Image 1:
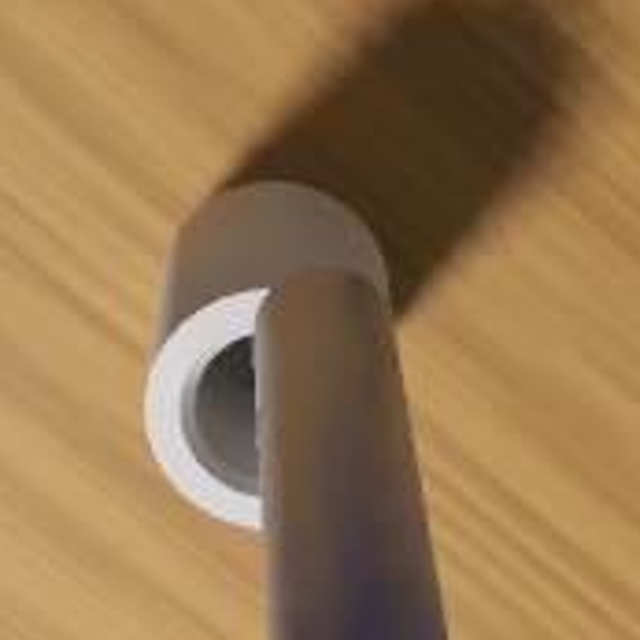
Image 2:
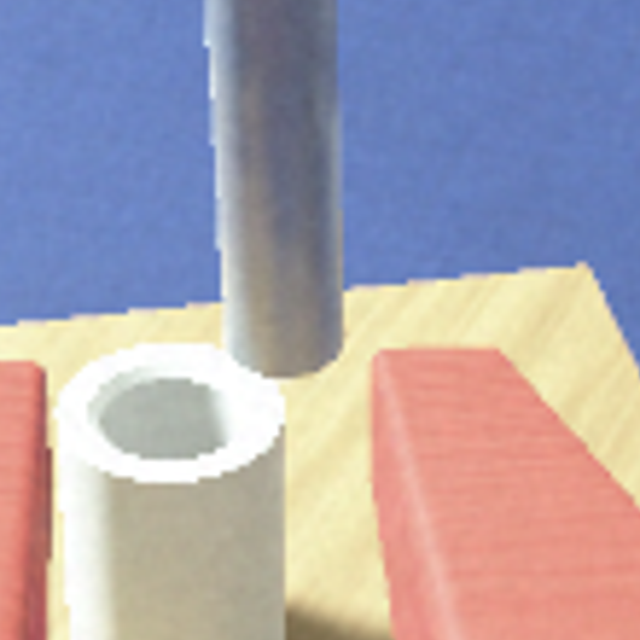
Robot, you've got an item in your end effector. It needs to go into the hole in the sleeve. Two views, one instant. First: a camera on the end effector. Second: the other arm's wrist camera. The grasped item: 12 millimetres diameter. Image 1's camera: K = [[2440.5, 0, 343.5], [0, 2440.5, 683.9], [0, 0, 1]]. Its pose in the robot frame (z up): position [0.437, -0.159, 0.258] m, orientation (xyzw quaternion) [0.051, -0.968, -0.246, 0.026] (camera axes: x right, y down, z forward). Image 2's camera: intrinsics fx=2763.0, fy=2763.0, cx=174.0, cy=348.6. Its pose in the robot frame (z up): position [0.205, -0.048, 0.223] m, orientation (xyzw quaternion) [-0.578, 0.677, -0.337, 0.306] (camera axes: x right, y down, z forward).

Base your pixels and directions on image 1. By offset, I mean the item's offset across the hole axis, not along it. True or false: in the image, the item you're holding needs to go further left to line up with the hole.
True
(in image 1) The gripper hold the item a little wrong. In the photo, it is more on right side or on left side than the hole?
Right side
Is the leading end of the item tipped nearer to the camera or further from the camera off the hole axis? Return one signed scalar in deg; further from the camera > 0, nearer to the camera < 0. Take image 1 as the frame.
-2.3
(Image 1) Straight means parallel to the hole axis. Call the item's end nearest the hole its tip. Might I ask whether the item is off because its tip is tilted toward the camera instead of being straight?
Yes
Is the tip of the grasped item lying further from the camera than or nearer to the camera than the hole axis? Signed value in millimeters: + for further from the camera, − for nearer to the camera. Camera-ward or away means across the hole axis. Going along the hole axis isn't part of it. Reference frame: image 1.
-11.0
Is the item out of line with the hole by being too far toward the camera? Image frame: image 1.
Yes
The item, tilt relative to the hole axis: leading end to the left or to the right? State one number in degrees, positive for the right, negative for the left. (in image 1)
-1.5
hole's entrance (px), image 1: (274, 412)
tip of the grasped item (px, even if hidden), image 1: (322, 325)
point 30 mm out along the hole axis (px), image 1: (273, 556)
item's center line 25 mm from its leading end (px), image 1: (336, 452)
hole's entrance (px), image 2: (170, 410)
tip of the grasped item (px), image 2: (285, 354)
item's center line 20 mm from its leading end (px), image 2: (278, 189)
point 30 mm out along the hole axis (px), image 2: (161, 160)
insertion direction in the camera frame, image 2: [0.02, 0.81, 0.58]
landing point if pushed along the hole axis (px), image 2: (285, 415)
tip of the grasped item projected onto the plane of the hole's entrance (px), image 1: (321, 294)
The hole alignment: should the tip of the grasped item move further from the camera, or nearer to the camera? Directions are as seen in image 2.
further
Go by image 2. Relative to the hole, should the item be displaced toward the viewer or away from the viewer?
Away from the viewer
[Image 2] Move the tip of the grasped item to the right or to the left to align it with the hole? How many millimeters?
11.8 mm left
